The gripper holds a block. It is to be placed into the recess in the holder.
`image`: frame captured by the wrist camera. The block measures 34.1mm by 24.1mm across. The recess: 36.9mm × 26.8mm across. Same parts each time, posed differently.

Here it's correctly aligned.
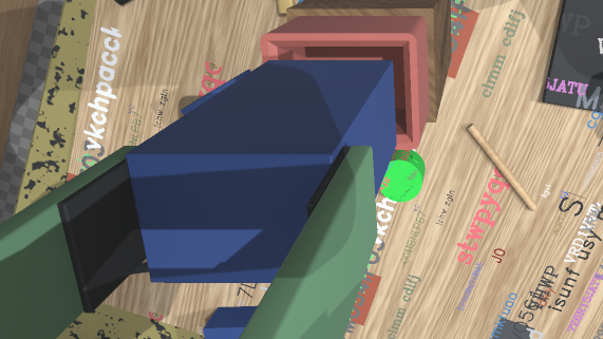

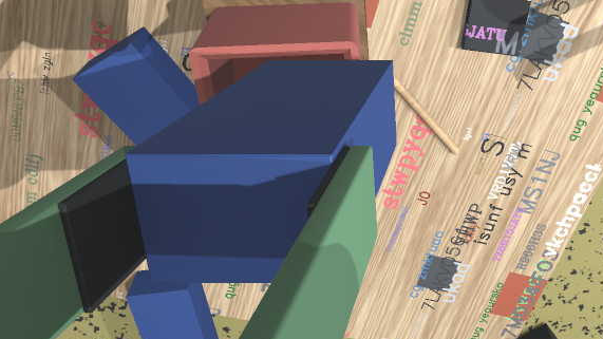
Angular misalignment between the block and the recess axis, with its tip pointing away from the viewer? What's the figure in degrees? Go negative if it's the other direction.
7
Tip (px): (334, 102)
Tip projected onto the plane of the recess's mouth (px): (334, 95)

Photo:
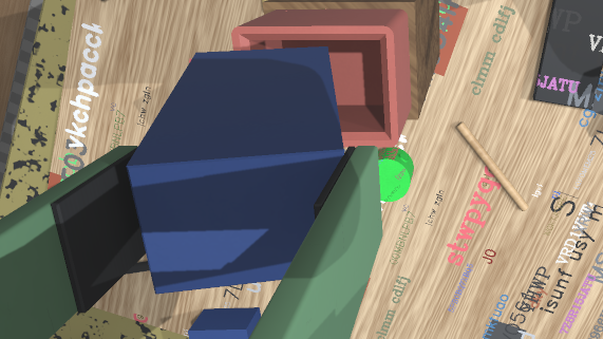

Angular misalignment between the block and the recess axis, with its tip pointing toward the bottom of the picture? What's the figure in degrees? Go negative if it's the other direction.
-3
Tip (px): (268, 92)
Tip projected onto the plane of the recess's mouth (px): (275, 87)

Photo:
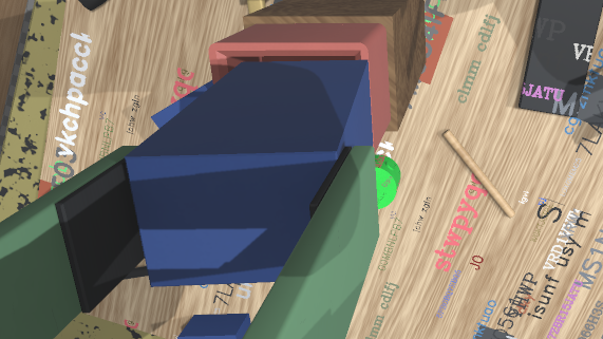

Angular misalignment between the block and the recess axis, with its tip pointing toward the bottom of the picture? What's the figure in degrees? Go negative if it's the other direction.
0
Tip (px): (309, 103)
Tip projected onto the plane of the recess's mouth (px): (314, 98)

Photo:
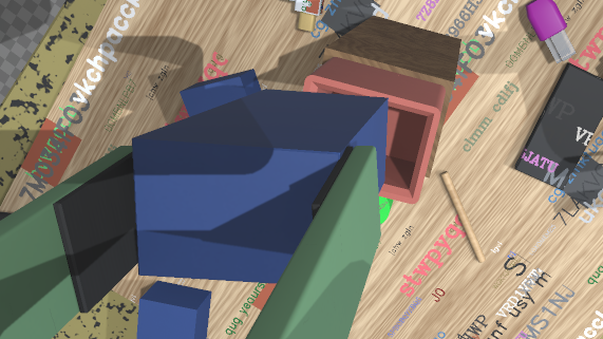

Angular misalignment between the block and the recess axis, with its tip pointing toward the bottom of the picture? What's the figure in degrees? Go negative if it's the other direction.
6
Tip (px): (326, 135)
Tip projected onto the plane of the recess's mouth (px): (346, 110)

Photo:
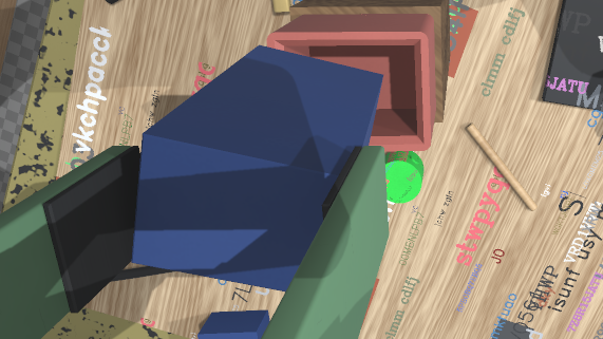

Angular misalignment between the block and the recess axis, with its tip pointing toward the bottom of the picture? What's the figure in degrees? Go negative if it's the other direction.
0
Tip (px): (315, 101)
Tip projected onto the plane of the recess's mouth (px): (319, 96)
